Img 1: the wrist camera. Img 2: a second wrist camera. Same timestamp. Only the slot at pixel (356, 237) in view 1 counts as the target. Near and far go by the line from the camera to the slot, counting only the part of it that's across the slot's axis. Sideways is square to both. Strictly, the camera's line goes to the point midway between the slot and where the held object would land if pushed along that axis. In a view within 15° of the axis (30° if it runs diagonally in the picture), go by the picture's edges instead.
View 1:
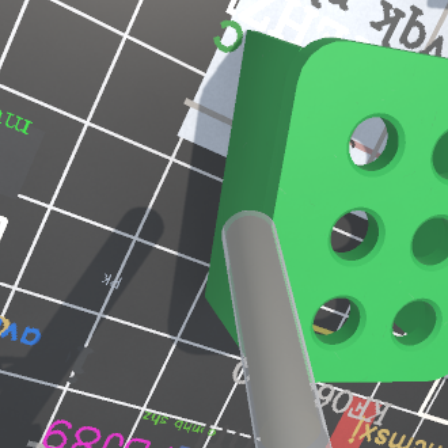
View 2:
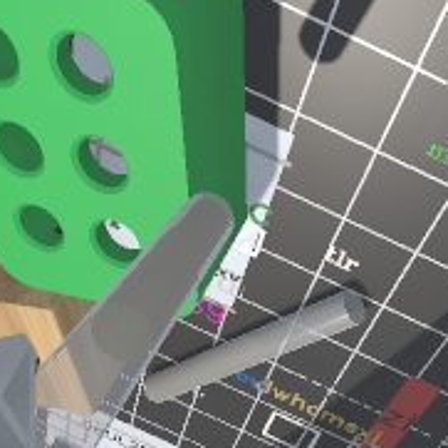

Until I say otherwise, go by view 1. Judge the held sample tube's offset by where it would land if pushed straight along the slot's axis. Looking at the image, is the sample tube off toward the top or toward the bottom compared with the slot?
It's off toward the top of the image.
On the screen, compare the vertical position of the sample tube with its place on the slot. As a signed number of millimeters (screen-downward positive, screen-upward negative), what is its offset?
-8.2 mm
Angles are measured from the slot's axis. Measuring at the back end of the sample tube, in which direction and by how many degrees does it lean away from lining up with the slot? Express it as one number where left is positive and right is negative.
+11°
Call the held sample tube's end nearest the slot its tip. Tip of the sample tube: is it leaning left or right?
Right.
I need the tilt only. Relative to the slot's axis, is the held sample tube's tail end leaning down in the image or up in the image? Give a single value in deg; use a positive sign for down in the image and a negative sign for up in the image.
15
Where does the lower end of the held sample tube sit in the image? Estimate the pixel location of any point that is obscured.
(248, 230)
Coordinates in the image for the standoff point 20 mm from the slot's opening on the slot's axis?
(396, 267)
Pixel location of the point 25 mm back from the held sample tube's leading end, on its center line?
(264, 306)
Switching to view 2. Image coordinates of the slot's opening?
(100, 165)
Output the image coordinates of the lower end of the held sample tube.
(209, 217)
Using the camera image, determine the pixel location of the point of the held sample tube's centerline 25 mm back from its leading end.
(177, 259)
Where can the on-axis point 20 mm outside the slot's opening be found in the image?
(57, 214)
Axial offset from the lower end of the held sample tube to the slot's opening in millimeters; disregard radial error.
8.3 mm
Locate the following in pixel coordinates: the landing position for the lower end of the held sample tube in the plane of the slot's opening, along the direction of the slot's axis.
(222, 197)
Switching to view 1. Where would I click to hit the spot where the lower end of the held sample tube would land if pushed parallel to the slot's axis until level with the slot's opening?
(236, 218)
